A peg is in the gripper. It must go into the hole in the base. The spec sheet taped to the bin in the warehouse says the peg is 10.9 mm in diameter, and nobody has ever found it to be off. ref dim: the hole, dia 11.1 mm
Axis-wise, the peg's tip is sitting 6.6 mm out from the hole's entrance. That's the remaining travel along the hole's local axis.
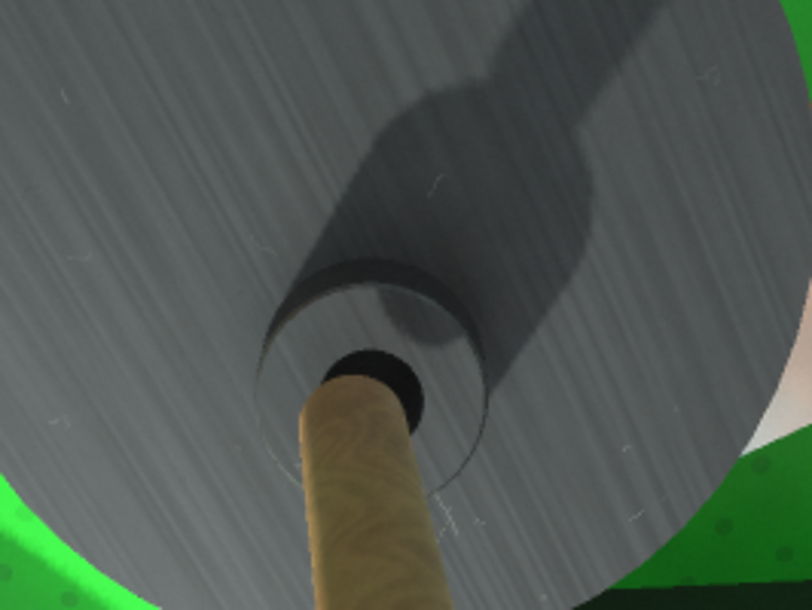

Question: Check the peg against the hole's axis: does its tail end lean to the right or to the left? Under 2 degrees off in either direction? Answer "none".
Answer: Right
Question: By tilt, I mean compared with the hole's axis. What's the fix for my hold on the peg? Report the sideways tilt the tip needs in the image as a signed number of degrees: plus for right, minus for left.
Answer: 5°
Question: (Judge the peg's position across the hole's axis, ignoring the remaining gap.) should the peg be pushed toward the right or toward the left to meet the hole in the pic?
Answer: toward the right
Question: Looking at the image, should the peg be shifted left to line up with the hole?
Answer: No
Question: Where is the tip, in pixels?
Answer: [352, 427]
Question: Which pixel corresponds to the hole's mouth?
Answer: [370, 402]
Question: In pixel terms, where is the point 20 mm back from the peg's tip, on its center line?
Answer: [365, 503]
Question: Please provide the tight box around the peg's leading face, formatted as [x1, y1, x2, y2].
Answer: [299, 375, 405, 478]
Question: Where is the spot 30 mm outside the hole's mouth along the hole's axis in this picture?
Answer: [363, 513]
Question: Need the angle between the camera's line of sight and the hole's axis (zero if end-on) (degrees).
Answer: 19 degrees
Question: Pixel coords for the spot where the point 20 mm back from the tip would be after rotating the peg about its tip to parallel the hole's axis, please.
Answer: [345, 503]
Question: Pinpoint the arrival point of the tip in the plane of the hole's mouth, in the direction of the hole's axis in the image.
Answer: [354, 406]
